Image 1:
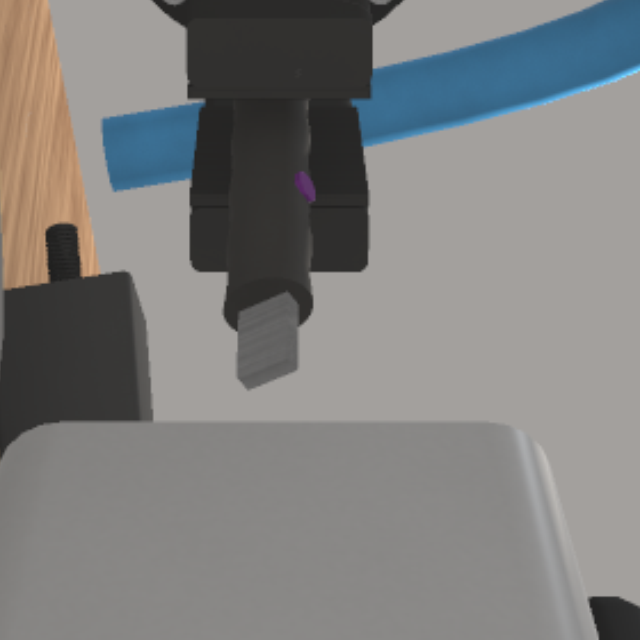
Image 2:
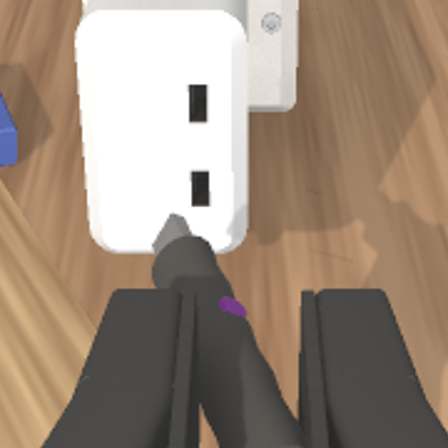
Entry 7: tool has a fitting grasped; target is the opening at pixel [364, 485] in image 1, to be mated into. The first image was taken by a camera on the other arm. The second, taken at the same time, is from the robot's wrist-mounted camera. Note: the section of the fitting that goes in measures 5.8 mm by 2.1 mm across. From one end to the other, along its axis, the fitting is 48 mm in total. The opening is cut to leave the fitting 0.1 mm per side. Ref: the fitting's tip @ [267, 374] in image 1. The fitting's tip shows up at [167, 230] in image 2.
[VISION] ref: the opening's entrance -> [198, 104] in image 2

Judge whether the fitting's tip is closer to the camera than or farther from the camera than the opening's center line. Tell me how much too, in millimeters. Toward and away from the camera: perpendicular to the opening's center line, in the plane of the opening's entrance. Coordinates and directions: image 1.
Farther, 3 mm
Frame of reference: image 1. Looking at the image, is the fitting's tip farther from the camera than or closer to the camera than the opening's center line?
Farther
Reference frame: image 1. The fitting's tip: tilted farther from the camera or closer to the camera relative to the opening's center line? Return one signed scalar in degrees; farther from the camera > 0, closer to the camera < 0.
17
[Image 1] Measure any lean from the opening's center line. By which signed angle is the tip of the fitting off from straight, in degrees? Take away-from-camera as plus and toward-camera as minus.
+17°
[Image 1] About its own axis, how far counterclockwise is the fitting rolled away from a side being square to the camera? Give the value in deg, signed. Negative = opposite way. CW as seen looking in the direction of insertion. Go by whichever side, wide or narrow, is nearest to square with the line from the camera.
-32
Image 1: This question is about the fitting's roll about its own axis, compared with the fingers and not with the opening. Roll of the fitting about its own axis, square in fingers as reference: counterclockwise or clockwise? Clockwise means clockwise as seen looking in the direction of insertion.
Clockwise
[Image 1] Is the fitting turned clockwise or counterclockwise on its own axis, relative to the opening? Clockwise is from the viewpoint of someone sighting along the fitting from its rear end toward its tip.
Clockwise
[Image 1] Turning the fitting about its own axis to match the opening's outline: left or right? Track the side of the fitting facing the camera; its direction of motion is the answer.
Right
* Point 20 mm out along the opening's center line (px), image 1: [353, 361]
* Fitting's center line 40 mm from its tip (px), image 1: [271, 116]
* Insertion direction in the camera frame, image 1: [0.00, 0.32, -0.95]
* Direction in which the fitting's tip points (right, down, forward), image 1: [-0.01, 0.58, -0.81]
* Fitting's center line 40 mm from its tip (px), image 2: [251, 423]
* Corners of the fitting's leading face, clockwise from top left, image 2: [171, 211], [183, 215], [164, 249], [151, 245]
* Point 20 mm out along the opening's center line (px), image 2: [192, 167]
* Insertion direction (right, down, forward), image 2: [0.00, -0.44, 0.90]
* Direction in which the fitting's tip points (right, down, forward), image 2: [-0.29, -0.41, 0.86]
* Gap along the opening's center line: 23 mm
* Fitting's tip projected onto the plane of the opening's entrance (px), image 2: [177, 150]
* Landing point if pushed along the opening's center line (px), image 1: [266, 521]
